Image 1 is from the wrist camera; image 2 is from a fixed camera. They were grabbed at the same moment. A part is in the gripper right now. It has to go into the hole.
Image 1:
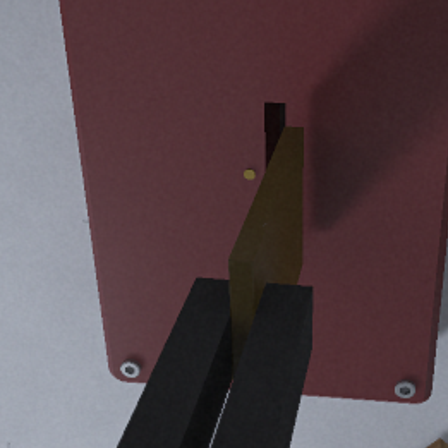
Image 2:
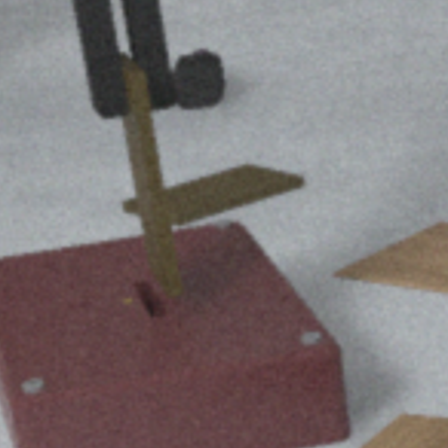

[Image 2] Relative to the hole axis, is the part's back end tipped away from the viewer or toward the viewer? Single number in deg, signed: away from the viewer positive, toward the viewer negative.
1.2
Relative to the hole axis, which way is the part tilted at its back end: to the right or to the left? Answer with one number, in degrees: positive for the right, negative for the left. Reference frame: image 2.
-1.3
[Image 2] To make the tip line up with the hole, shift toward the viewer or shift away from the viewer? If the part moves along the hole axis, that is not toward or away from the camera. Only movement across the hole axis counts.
Away
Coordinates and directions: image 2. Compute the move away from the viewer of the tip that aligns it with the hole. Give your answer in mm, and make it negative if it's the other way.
2
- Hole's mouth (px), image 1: (275, 175)
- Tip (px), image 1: (294, 198)
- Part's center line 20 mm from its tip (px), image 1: (275, 253)
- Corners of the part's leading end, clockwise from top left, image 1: (285, 125), (303, 126), (302, 264), (285, 263)
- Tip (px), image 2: (165, 281)
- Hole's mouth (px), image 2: (149, 298)
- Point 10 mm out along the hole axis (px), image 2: (142, 253)
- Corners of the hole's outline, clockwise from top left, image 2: (131, 282), (148, 280), (168, 315), (151, 318)
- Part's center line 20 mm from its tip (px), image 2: (149, 189)
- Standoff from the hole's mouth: 4 mm
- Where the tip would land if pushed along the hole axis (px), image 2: (168, 298)
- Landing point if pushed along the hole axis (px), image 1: (296, 188)
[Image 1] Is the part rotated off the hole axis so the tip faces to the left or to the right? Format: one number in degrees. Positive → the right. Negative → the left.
1.5
